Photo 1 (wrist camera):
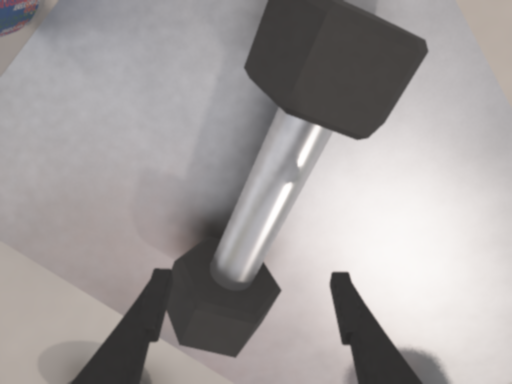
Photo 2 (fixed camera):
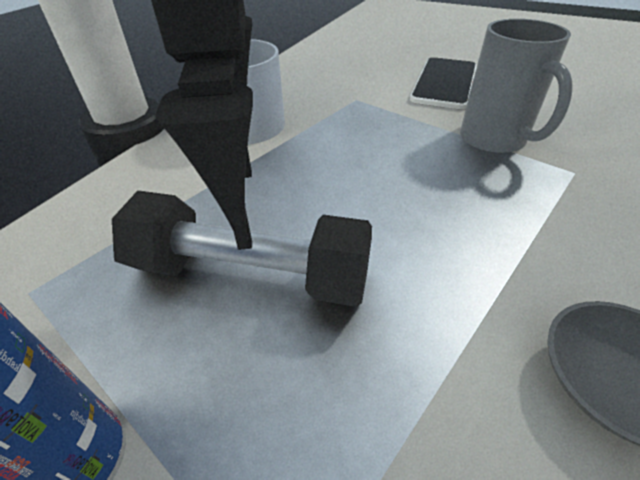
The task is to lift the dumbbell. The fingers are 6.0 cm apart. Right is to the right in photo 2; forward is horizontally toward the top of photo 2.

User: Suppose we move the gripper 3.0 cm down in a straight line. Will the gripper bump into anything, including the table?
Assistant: No.
